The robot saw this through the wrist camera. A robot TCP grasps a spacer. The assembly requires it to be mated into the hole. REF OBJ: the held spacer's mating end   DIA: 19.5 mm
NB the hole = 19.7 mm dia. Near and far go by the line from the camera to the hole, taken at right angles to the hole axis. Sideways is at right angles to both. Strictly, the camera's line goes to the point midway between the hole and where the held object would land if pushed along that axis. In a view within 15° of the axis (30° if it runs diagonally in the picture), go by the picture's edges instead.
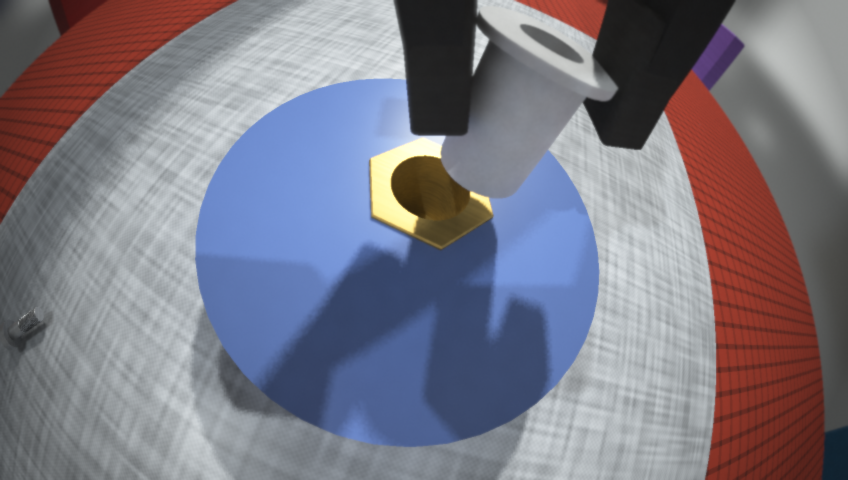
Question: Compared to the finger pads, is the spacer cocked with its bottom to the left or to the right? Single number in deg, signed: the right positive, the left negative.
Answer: -18
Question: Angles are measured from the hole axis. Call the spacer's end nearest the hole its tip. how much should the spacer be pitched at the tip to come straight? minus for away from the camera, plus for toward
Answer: -5°
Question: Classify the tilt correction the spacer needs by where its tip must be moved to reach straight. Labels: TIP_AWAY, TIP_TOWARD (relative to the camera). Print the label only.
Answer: TIP_AWAY
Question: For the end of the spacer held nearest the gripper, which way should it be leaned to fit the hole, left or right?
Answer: left
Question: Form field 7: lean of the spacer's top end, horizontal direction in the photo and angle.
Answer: Right, 3°
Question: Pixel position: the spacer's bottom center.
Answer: [482, 163]
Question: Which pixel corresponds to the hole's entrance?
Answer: [431, 185]
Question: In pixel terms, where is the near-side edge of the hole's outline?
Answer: [416, 216]
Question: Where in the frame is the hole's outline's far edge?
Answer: [444, 159]
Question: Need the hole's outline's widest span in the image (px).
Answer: 82
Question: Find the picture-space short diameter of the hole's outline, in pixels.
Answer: 63
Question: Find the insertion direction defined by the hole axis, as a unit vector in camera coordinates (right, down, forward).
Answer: [-0.21, 0.48, 0.85]
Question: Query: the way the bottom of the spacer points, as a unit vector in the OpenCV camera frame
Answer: [-0.29, 0.53, 0.80]
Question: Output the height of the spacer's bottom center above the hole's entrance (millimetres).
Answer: 10.5
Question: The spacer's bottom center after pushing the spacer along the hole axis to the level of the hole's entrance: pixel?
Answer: [467, 191]
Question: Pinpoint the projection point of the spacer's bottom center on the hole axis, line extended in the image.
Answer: [441, 155]
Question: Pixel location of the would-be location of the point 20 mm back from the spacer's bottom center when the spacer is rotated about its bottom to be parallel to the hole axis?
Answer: [518, 92]
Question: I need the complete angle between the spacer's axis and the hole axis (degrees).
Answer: 6
